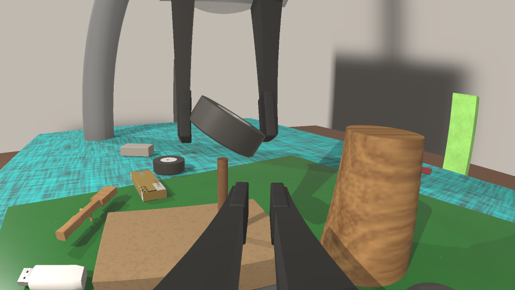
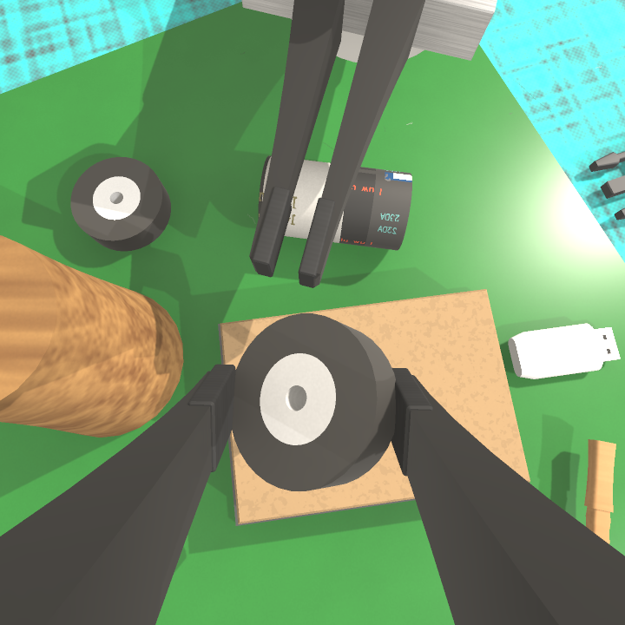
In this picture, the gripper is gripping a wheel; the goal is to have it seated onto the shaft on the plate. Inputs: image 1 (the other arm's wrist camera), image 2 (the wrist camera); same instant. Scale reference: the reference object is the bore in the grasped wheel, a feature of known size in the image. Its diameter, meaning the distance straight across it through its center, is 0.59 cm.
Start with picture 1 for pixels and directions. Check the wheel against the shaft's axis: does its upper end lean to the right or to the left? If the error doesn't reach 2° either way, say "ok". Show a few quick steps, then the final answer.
Lower end at (220, 137)
10 mm back along its center line: (230, 121)
If it were straight, that would be at (220, 118)
The difference has a component of 9.8 px to the right
At about 1.88 px/mm, that's 9.8 / 1.88 = 5.2 mm
Its upper end leans asin(5.2 / 10) = 31° that way, so its lower end points to the left
Answer: right
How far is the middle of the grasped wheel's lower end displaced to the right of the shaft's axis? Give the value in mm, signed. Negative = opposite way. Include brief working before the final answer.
Lower end at (220, 137), shaft at (222, 158)
Gap along the axis ≈ 10.3 mm
Pushed straight on, it lands at (220, 155)
Its miss has a component of 2.2 px to the left
Scale that way ≈ 1.87 px/mm
Offset = 2.2 / 1.87 = 1.2 mm
Answer: -1.2
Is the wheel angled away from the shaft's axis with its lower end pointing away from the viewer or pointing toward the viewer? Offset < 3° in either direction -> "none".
none
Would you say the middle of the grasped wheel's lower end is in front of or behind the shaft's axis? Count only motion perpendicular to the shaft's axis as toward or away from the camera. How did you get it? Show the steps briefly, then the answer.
Lower end at (220, 137), shaft at (222, 158)
Gap along the axis ≈ 10.3 mm
Pushed straight on, it lands at (220, 155)
Its miss has a component of 3.1 px away from the viewer
Scale that way ≈ 0.49 px/mm
Offset = 3.1 / 0.49 = 6.3 mm
Answer: behind
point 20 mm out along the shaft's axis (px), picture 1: (222, 120)
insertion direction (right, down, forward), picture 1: [-0.04, 0.97, 0.23]
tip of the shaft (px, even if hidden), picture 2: (322, 379)
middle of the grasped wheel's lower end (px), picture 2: (325, 402)
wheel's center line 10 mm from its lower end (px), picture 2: (304, 399)
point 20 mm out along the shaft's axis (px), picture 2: (324, 373)
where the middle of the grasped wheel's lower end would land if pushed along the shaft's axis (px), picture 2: (323, 403)
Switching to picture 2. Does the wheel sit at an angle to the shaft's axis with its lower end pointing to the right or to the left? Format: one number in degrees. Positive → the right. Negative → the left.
+31
